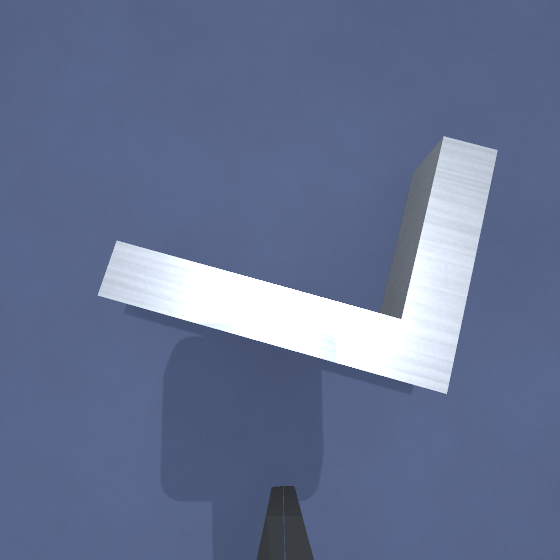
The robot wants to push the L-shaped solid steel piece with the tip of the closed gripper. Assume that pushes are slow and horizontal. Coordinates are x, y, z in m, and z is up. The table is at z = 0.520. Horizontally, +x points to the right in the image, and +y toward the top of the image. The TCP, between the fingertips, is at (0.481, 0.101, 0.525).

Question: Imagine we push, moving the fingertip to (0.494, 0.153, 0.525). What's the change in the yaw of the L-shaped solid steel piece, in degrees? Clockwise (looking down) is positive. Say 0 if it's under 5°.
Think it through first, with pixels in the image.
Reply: The push goes from (283, 491) to (323, 311).
In the image, it goes mostly up.
The center of mass is at (334, 289). Projected to the push's height, it's at (331, 292).
The push's line passes through the center of mass.
Pushing up, through the center of mass, slides it with almost no turn.
Answer: 0
